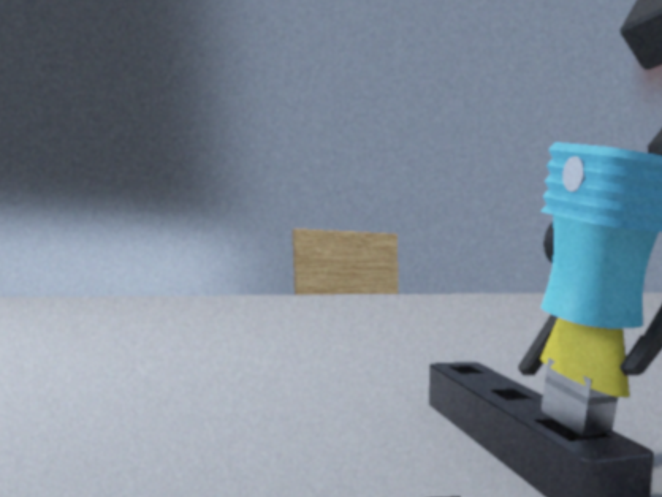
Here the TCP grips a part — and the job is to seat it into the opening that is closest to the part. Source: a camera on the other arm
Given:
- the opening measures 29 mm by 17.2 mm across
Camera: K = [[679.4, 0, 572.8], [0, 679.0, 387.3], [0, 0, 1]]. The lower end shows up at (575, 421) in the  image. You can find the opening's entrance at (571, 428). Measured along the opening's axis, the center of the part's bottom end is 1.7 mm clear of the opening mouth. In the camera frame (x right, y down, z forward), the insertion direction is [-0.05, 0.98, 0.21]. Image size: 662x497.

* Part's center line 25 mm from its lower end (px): (585, 355)
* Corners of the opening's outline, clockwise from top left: (532, 419), (573, 416), (613, 437), (569, 441)
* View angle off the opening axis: 74°
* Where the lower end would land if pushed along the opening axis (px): (575, 426)
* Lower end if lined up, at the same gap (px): (571, 423)
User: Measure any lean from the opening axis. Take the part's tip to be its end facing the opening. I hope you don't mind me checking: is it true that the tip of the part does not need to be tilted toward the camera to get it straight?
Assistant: No
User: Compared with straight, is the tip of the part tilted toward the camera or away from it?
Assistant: The tip is tilted 5° away from the camera.
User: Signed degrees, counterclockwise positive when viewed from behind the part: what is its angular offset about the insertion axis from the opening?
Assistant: +9
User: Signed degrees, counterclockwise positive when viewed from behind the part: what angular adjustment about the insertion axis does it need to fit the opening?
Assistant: -9
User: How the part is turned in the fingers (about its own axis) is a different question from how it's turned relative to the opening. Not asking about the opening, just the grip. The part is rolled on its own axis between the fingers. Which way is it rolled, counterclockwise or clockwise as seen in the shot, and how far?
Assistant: Clockwise, 9°
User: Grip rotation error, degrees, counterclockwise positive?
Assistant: -9°
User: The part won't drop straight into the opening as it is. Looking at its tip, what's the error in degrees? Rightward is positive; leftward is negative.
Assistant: -5°
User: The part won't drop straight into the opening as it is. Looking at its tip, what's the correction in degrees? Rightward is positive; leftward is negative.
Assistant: +5°
